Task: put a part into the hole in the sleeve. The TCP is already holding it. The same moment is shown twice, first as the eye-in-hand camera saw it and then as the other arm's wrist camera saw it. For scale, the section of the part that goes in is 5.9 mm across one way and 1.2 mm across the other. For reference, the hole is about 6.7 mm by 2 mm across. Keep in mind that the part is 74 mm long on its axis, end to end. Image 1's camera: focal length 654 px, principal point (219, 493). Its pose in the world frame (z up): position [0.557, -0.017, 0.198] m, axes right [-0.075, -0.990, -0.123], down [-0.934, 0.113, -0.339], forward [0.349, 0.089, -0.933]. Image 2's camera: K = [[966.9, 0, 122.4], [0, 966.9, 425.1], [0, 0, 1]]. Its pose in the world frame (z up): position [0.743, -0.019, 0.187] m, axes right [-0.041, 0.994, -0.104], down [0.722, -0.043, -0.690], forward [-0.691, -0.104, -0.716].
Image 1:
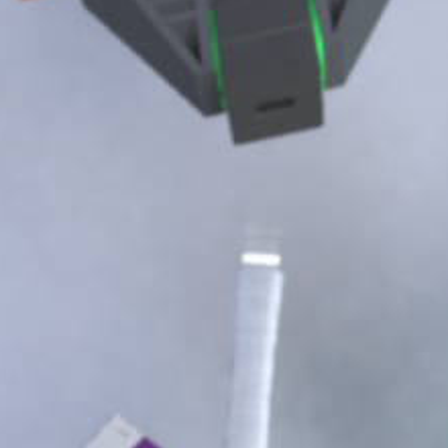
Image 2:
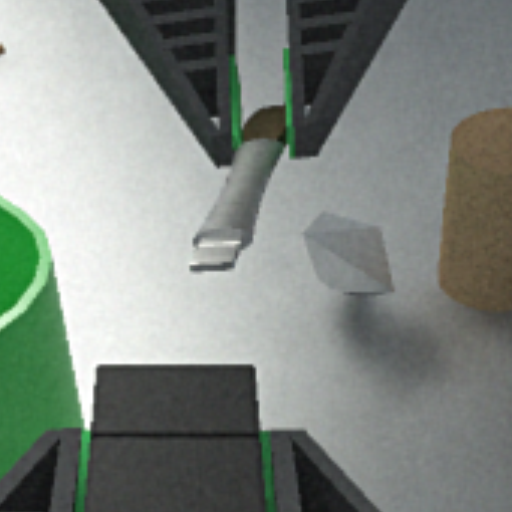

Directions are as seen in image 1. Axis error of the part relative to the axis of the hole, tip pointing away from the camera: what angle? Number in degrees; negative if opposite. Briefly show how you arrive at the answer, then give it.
If it were straight, the part would be seen about 46° from end-on
It's seen about 61° from end-on
Its back end leans 61 - 46 = 15° further from the camera, so its tip points nearer to the camera
Answer: -15
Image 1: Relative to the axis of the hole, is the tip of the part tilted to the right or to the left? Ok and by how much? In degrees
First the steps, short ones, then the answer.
Tip at (263, 224)
30 mm back along its center line: (250, 395)
If it were straight, that would be at (282, 373)
The difference has a component of 37.0 px to the left
At about 6.26 px/mm, that's 37.0 / 6.26 = 5.9 mm
Its back end leans asin(5.9 / 30) = 11° that way, so its tip points to the right
Answer: right, 11 deg
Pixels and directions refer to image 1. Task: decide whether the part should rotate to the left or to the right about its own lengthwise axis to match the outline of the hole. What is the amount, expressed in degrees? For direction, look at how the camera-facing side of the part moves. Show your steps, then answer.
Across its tip, its midline runs from (246, 223) to (280, 225)
Matched to the hole, that would run from (246, 224) to (280, 223)
So it's rolled about 10° to the right
Answer: left, 10 deg
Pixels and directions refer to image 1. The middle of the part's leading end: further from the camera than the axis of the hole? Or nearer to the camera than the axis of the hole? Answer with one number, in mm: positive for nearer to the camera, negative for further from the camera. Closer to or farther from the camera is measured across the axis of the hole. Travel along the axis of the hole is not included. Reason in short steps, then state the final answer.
Image 1: tip at (263, 224), hole at (274, 106)
Image 2: tip at (211, 267), hole at (175, 404)
Let g be the gap along the axis, d the offset away from image 1's camera, and s the offset to the right in image 1
s ≈ -4.7 mm
In image 1 it looks 16.7 mm out along the axis: 0.62 g + 0.79 d + 0.02 s = 16.7
In image 2 it looks 18.2 mm out along the axis: 0.73 g - 0.69 d - 0.01 s = 18.2
Solving: g = 25.8 mm, d = 1.0 mm
Answer: -1.0
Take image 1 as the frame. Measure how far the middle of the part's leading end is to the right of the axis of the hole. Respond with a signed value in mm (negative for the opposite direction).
-4.7
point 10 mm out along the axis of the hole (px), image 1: (280, 146)
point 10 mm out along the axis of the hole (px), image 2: (175, 344)
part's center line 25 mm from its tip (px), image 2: (238, 200)
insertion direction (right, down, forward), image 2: [-0.04, 0.74, -0.67]
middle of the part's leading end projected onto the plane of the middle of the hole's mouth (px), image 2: (216, 410)
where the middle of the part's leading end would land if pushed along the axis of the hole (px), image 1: (250, 117)
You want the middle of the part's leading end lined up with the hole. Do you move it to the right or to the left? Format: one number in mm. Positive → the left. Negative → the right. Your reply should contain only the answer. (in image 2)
4.7
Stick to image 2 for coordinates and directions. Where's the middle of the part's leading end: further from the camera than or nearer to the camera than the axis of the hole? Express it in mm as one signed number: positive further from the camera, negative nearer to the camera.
1.1
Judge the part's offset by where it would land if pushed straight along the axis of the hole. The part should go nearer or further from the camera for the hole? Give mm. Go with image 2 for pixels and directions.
Nearer, 1.1 mm.
